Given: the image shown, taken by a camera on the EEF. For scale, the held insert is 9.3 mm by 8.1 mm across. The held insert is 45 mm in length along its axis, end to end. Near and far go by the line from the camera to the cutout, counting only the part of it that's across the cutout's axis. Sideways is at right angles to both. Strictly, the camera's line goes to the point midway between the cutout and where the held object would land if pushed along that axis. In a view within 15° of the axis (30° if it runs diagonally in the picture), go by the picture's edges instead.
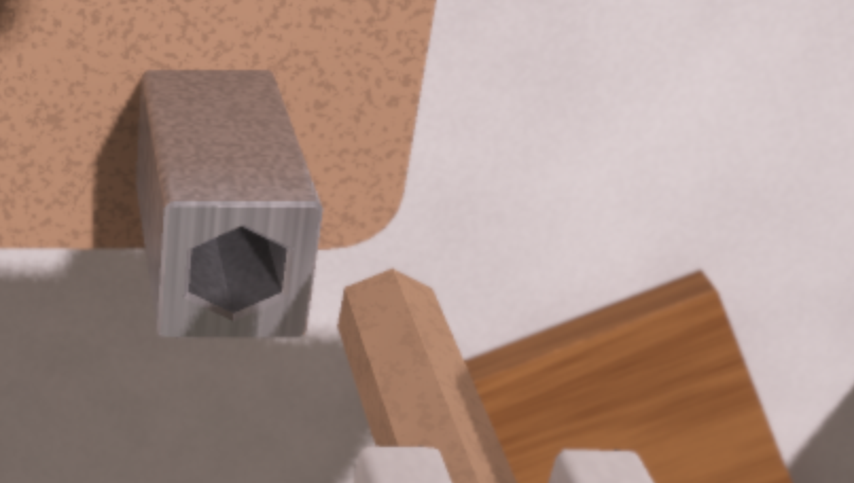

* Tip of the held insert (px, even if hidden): (382, 302)
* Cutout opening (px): (238, 274)
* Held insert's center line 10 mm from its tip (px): (412, 381)
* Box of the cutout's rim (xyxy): [189, 232, 287, 314]
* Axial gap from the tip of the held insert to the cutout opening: 5.5 mm
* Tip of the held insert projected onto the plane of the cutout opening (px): (368, 265)
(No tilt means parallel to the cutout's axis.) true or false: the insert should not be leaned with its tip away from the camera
false
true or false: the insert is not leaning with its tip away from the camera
true
